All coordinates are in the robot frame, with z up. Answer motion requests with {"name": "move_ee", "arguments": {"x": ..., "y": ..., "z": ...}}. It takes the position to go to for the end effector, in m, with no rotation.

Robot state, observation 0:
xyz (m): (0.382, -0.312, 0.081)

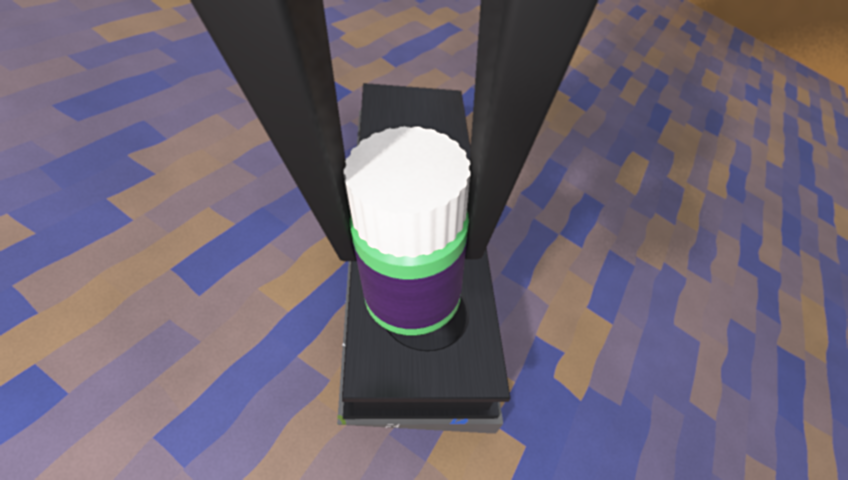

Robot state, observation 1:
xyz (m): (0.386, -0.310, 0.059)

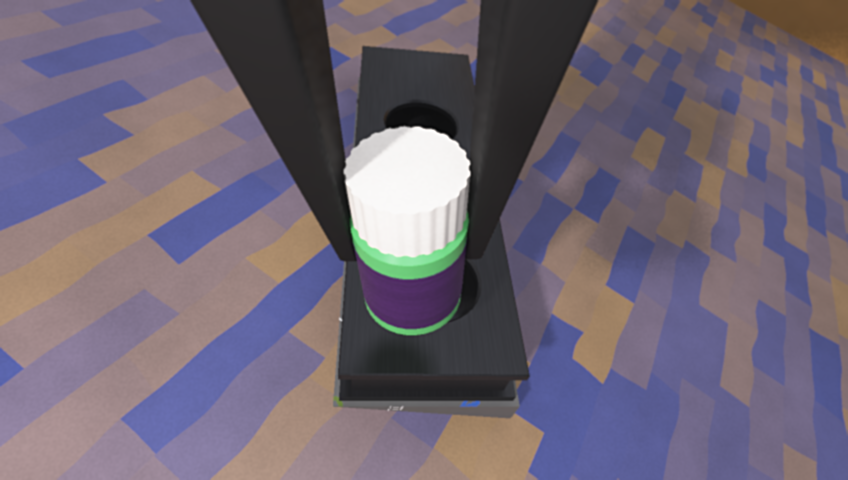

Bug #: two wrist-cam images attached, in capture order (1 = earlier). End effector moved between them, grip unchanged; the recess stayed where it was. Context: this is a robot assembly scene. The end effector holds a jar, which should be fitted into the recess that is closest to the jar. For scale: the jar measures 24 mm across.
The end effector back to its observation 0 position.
{"name": "move_ee", "arguments": {"x": 0.382, "y": -0.312, "z": 0.081}}
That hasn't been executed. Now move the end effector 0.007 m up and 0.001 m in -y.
{"name": "move_ee", "arguments": {"x": 0.386, "y": -0.311, "z": 0.066}}
